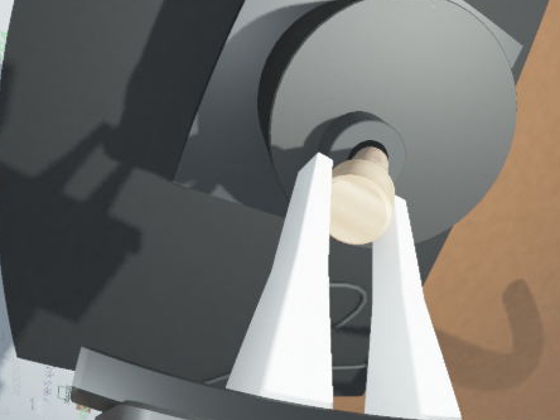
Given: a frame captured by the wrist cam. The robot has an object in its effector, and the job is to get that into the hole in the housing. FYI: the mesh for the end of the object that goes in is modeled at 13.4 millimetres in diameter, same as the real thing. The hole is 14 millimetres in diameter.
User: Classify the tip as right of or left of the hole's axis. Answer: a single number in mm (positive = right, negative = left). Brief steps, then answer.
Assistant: Tip at (370, 163), hole at (368, 160)
Gap along the axis ≈ 2.7 mm
Pushed straight in, it lands at (368, 160)
Its miss has a component of 0.0 px left
Scale that way ≈ 2.97 px/mm
Offset = 0.0 / 2.97 = 0.0 mm
So: 0.0

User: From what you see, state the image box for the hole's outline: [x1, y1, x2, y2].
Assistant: [347, 140, 388, 180]

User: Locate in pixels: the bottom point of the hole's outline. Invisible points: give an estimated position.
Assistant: (367, 180)

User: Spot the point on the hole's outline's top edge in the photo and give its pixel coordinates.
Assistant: (368, 140)

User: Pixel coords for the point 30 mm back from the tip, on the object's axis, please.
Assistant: (354, 205)

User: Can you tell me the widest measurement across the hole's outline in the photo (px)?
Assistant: 43 px

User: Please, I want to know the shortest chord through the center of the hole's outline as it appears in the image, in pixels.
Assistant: 38 px

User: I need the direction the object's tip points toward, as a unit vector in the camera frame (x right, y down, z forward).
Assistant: [0.17, -0.44, 0.88]

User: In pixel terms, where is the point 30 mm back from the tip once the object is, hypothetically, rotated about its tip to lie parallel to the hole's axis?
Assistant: (410, 205)

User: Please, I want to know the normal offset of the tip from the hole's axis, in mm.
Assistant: 0.0 mm
